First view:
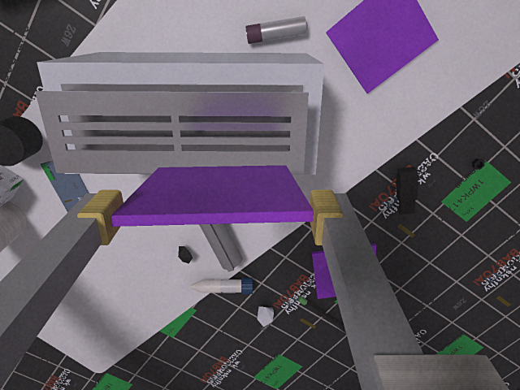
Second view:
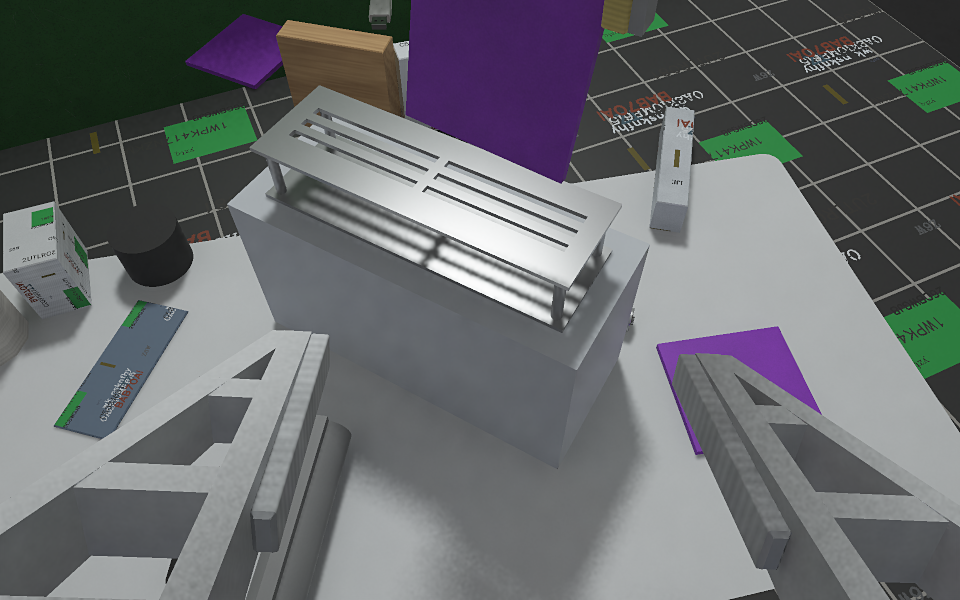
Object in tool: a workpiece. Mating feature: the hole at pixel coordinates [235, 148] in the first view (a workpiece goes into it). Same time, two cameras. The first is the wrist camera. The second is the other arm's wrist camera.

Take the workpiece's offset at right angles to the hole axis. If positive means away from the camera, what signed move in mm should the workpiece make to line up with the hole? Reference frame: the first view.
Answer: -1.1 mm
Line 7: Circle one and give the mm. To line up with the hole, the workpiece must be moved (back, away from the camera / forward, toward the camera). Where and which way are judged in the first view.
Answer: Forward, toward the camera, 1.1 mm
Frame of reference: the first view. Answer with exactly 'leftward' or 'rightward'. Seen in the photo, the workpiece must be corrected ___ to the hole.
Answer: rightward
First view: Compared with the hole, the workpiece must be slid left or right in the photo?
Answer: Right
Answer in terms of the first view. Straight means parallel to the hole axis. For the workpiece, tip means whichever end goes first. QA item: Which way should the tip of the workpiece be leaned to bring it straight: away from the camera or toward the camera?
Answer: The tip should be leaned 9° toward the camera.
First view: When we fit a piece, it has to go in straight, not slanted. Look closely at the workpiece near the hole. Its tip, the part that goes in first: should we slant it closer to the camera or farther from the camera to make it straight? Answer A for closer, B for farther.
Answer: A
